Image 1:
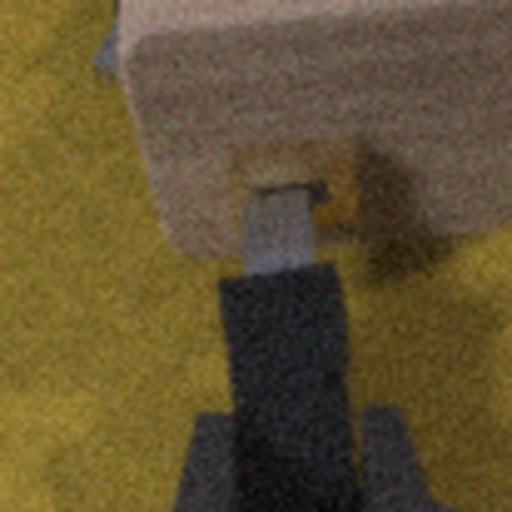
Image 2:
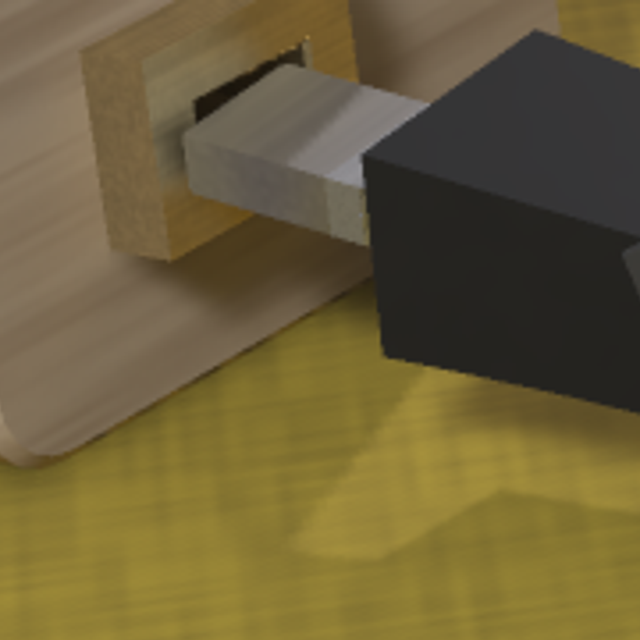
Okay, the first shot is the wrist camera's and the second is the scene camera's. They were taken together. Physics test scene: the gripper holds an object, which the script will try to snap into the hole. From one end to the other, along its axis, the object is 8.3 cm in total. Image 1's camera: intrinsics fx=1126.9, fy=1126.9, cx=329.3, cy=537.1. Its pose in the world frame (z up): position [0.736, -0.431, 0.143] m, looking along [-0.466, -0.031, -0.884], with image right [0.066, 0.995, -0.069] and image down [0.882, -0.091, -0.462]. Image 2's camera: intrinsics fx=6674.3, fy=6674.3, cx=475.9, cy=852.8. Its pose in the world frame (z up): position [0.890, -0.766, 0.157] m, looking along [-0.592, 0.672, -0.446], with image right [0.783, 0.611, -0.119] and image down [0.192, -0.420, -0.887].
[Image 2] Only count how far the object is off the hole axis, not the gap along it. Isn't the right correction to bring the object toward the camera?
No
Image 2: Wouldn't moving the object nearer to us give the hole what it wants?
No
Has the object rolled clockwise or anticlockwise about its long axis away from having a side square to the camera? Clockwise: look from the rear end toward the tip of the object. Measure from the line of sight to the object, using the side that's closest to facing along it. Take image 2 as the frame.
Anticlockwise
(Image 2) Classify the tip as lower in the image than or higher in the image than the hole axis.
Lower
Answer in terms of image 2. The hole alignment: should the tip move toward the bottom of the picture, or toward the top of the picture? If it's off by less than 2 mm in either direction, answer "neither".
neither
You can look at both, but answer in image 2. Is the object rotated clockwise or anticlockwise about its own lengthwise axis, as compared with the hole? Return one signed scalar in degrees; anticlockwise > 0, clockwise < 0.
5.3
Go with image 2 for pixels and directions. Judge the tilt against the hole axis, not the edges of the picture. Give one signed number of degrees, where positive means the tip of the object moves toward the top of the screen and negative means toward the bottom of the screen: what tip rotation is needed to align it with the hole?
-5.5
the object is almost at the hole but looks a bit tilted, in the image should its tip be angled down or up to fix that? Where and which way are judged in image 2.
its tip should be angled down.
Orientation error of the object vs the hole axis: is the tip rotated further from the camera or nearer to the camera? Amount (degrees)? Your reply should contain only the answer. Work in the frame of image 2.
3.7 degrees nearer
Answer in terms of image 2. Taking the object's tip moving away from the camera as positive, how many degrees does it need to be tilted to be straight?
3.7°
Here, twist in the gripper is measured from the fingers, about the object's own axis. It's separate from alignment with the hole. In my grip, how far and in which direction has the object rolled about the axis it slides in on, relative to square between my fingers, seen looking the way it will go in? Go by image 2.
9.1° counterclockwise
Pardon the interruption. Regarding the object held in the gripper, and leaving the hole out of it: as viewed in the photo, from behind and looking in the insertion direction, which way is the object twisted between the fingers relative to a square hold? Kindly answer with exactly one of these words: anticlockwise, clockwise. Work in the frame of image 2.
anticlockwise
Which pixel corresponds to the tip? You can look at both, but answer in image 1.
(276, 201)
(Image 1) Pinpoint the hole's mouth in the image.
(294, 196)
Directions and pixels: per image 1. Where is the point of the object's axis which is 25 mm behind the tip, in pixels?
(286, 324)
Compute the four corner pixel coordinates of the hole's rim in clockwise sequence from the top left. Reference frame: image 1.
(258, 189), (327, 182), (329, 203), (261, 209)
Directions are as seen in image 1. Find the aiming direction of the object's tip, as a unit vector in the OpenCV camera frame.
[-0.09, -0.93, 0.36]
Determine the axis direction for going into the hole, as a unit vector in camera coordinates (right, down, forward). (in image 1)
[-0.07, -0.88, 0.47]
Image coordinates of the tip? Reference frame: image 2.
(235, 126)
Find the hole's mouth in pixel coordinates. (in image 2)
(257, 106)
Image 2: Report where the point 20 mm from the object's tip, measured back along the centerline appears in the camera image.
(464, 193)
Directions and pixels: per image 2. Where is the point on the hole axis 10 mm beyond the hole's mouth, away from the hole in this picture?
(367, 125)
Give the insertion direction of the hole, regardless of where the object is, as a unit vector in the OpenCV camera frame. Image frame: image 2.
[-0.78, -0.19, 0.59]
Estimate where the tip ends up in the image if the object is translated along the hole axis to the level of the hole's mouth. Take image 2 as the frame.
(227, 125)
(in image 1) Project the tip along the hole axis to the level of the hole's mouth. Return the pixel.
(275, 198)
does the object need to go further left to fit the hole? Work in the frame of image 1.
no
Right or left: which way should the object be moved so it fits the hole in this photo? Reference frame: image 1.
right
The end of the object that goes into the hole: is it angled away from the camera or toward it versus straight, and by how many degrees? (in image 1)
Toward the camera, 6.5°
